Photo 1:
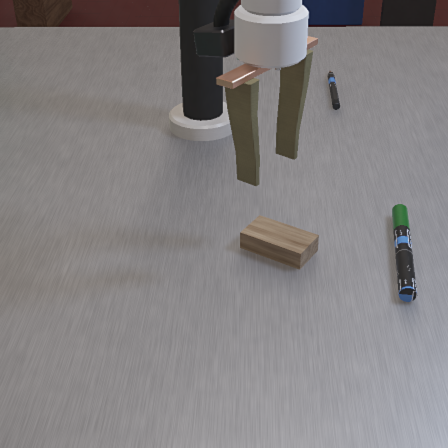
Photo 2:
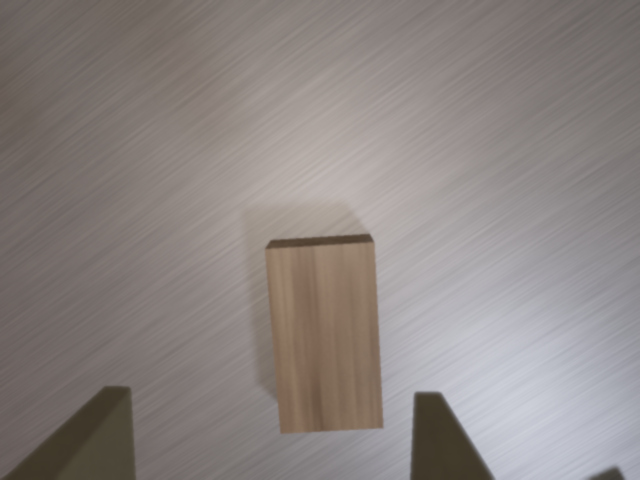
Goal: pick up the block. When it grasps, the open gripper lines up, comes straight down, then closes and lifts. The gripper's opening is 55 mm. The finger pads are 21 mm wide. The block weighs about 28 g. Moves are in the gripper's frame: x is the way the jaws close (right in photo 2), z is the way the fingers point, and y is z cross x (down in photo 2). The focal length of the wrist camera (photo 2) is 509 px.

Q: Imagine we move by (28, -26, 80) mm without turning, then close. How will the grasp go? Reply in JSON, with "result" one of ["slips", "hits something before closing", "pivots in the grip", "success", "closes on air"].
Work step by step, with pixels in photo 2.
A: Open fingertips: (298, 240) and (458, 242)
Their height above the table: 13 mm
Way in: a finger hits the block at (297, 246).
Answer: {"result": "hits something before closing"}

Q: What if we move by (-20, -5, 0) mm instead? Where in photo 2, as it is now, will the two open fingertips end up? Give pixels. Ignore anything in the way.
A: (30, 412) and (309, 417)

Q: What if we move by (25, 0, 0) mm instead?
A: (260, 439) and (540, 444)
